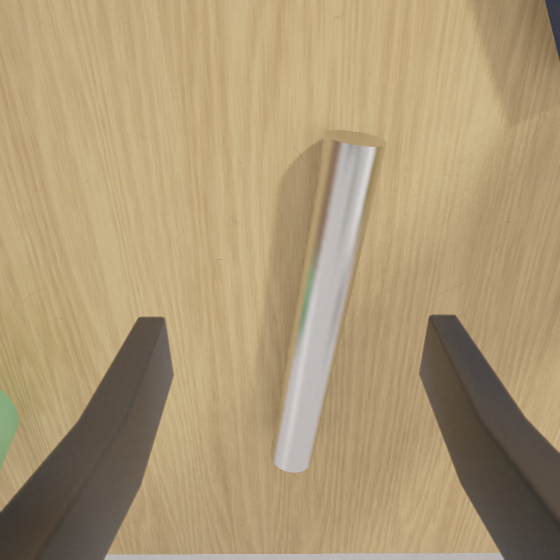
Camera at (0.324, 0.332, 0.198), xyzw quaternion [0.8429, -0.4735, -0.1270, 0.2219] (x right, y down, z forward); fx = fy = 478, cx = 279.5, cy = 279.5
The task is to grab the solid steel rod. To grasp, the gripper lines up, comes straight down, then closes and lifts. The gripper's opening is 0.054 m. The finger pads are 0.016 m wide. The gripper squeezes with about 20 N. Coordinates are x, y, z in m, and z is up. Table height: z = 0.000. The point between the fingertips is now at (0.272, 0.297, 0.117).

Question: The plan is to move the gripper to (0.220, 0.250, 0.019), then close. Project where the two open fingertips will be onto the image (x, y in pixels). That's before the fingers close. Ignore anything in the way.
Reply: (257, 336) and (375, 335)

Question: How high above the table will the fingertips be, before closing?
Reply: 0.019 m

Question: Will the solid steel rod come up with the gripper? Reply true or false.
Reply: false

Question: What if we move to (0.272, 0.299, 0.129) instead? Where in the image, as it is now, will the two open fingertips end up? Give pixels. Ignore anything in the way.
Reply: (144, 384) and (430, 382)

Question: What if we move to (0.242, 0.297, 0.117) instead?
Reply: (117, 433) and (342, 432)

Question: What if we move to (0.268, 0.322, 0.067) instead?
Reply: (121, 217) and (304, 216)
